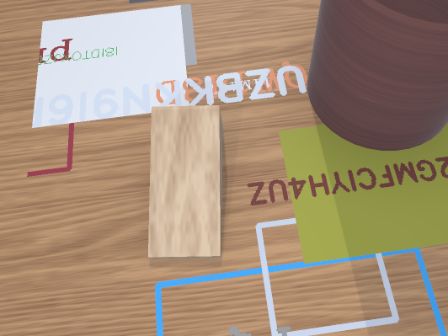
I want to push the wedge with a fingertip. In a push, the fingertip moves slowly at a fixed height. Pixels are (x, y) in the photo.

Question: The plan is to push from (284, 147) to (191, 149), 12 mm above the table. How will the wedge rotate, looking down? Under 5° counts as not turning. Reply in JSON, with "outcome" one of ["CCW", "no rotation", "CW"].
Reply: {"outcome": "CCW"}
